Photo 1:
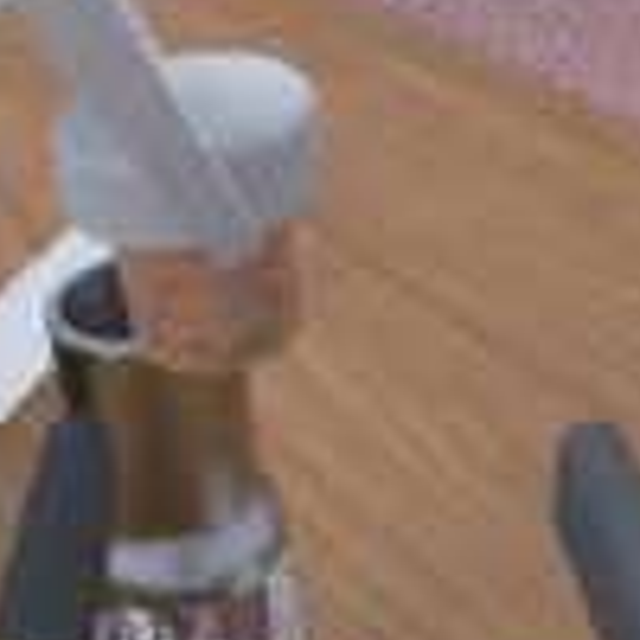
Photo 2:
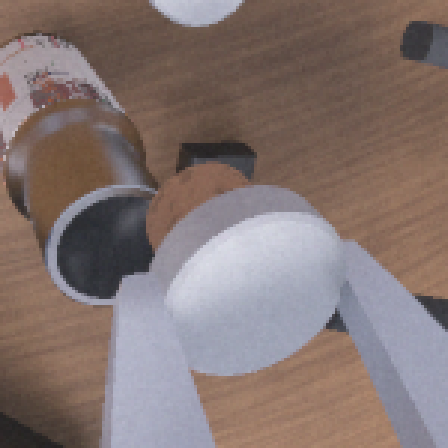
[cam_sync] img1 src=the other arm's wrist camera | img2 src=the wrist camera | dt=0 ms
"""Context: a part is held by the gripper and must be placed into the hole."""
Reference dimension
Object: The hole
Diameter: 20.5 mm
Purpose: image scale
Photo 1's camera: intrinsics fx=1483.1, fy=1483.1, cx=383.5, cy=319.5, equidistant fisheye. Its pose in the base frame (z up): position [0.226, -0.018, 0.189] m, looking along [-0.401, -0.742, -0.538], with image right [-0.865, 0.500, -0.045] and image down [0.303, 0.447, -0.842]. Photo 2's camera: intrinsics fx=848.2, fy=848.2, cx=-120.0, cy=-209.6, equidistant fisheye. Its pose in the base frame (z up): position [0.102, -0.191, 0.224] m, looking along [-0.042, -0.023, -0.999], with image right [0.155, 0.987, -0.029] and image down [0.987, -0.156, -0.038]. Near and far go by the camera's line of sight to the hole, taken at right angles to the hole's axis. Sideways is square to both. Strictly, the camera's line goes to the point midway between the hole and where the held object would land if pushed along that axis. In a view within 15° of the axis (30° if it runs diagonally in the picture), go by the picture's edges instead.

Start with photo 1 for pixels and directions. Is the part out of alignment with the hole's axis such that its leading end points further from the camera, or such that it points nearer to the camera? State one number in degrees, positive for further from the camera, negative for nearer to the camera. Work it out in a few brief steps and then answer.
If it were straight, the part would be seen about 58° from end-on
It's seen about 58° from end-on
Its rear end leans 58 - 58 = 0°
=> 0
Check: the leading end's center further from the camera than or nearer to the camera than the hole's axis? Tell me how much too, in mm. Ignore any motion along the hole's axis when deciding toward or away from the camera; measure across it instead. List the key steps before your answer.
Photo 1: leading end at (217, 327), hole at (140, 296)
Photo 2: leading end at (200, 213), hole at (115, 248)
Let g be the gap along the axis, d the offset away from photo 1's camera, and s the offset to the right in photo 1
s ≈ 8.6 mm
In photo 1 it looks -4.9 mm out along the axis: 0.86 g + 0.51 d - 0.01 s = -4.9
In photo 2 it looks 1.4 mm out along the axis: 0.53 g - 0.5 d - 0.68 s = 1.4
Solving: g = 1.8 mm, d = -12.5 mm
=> nearer, 12.5 mm
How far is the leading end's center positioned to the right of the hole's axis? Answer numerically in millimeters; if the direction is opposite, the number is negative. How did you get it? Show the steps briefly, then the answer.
Leading end at (217, 327), hole at (140, 296)
Gap along the axis ≈ 1.8 mm
Pushed straight in, it lands at (219, 341)
Its miss has a component of 72.3 px to the right
Scale that way ≈ 8.41 px/mm
Offset = 72.3 / 8.41 = 8.6 mm
=> 8.6
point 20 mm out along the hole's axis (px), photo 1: (118, 149)
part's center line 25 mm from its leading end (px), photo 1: (185, 131)
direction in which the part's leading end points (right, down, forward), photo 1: [0.08, 0.84, 0.54]
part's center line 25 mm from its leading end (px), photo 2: (252, 290)
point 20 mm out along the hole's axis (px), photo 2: (145, 309)
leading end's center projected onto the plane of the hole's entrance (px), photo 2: (197, 209)
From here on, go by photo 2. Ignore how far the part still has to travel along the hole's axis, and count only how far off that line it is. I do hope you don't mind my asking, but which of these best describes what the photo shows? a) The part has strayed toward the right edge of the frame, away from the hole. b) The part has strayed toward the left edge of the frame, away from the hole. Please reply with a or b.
a
